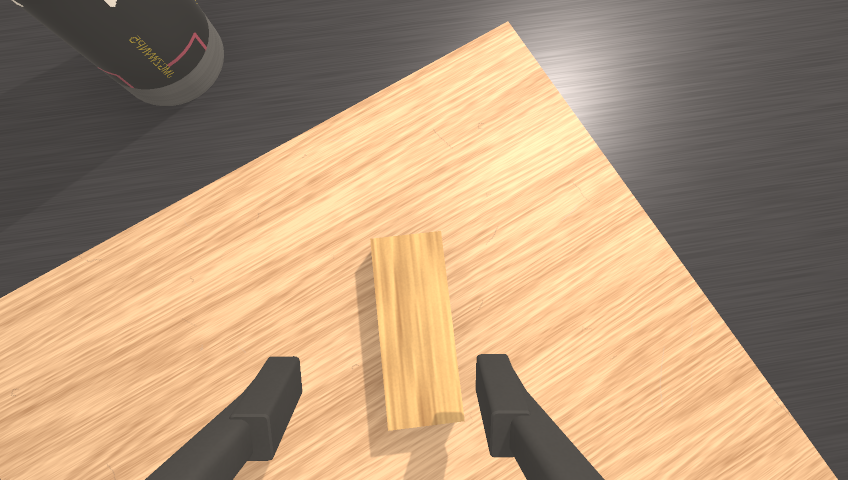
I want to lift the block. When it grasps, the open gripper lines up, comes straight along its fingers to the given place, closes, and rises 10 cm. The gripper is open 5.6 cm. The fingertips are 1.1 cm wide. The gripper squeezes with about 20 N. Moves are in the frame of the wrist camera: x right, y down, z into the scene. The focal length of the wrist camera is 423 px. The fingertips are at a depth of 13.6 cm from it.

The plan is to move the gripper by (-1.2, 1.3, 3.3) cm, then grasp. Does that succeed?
No.

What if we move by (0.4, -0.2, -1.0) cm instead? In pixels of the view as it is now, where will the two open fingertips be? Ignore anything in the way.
(306, 378) and (494, 375)

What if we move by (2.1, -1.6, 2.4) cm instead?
(374, 313) and (522, 312)

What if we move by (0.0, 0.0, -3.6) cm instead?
(256, 424) and (494, 421)

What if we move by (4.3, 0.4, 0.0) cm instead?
(435, 387) and (609, 385)
